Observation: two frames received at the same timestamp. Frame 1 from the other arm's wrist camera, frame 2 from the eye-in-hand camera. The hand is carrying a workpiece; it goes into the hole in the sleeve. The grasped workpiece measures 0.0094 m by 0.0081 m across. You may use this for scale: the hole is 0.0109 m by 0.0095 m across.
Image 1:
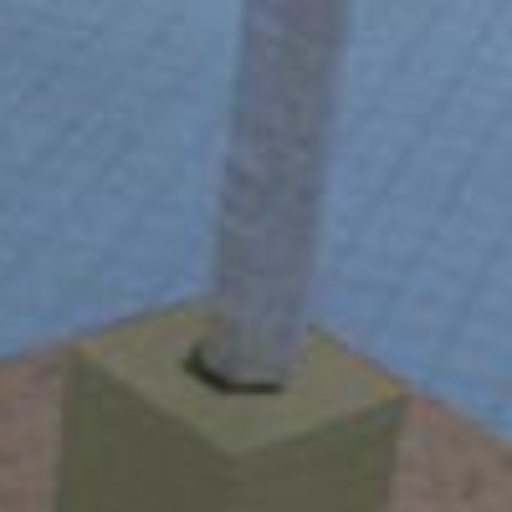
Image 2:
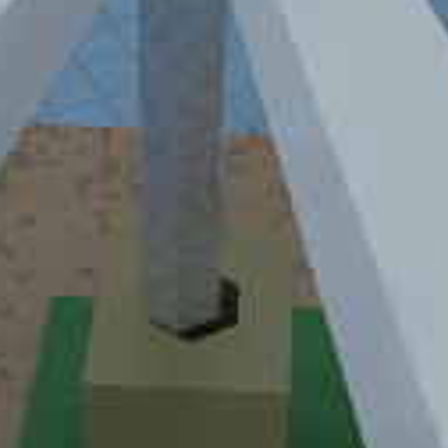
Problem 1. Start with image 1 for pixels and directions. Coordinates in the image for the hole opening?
(237, 367)
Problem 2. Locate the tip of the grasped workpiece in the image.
(251, 362)
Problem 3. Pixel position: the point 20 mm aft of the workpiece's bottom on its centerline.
(278, 160)
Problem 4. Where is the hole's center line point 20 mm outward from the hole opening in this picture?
(263, 164)
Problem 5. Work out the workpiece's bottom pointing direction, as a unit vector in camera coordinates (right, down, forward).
[-0.09, 0.87, 0.49]
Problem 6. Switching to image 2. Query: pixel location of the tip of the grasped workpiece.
(181, 299)
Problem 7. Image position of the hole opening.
(194, 302)
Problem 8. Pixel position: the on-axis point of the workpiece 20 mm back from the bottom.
(182, 157)
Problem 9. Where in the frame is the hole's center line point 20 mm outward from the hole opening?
(197, 161)
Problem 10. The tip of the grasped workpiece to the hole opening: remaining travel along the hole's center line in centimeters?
0.01 cm
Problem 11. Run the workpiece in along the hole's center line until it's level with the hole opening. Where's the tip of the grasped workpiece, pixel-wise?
(181, 300)
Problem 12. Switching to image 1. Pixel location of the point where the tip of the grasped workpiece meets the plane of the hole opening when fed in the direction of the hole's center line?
(251, 364)
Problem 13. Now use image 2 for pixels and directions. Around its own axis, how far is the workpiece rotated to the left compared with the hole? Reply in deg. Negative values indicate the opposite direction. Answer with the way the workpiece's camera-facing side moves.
0
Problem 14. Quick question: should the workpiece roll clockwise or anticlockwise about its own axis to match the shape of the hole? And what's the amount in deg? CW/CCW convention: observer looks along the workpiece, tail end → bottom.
0°
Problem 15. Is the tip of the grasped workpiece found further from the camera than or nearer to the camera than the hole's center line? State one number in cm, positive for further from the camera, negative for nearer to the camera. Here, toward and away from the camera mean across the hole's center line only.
0.03
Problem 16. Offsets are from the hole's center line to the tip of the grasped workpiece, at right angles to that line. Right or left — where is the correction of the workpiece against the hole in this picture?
Right
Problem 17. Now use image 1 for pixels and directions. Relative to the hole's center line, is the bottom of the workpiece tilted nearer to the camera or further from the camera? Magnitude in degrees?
0°
